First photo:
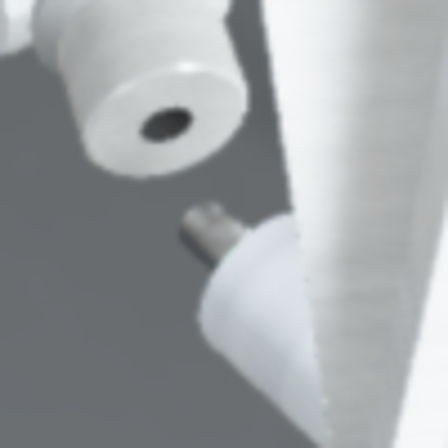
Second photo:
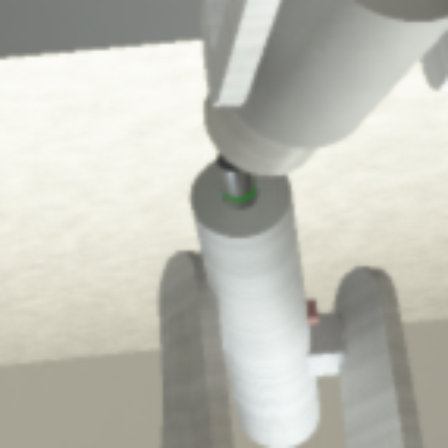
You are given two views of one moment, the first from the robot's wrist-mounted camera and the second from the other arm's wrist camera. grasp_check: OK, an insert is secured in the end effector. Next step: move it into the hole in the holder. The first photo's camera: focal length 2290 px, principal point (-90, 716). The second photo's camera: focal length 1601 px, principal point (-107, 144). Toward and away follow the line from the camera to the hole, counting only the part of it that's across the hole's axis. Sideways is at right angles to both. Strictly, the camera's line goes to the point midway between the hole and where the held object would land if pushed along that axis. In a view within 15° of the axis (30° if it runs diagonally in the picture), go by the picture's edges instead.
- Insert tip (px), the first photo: (199, 223)
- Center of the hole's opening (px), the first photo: (166, 125)
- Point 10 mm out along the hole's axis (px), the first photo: (200, 230)
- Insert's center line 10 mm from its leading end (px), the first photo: (282, 298)
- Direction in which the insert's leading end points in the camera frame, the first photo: [-0.54, -0.66, 0.53]
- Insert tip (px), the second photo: (233, 157)
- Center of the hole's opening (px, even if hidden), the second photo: (260, 122)
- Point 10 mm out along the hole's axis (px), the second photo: (231, 159)
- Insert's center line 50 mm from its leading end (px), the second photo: (269, 356)
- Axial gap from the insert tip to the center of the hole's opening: 9.3 mm
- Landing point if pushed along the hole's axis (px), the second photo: (261, 122)
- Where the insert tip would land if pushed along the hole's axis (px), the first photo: (167, 124)
